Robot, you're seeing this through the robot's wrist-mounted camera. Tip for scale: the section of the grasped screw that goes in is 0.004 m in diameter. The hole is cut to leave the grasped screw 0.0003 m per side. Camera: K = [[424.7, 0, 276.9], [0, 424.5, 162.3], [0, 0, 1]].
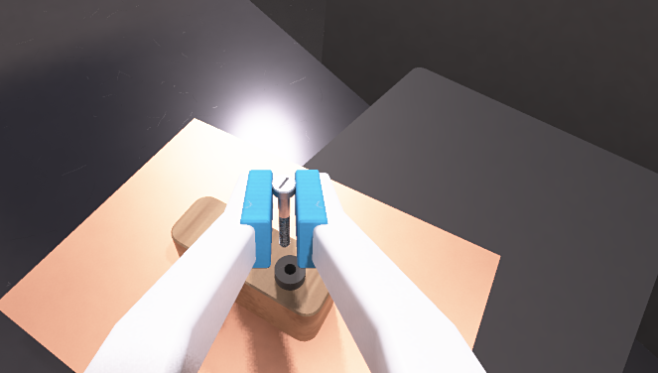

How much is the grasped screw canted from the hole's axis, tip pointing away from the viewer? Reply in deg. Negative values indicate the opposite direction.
-3

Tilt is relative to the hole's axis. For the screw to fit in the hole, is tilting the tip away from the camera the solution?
Yes

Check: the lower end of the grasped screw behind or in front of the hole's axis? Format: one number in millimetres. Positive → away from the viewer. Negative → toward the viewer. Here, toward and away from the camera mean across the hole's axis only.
+3
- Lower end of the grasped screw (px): [284, 243]
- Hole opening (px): [290, 269]
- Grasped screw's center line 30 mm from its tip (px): [283, 189]
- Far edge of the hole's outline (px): [290, 263]
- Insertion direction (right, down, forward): [0.01, 0.66, 0.76]
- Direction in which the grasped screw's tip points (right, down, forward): [0.02, 0.69, 0.72]
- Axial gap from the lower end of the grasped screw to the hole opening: 15 mm
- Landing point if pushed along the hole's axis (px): [284, 262]
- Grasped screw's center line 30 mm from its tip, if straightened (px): [284, 192]
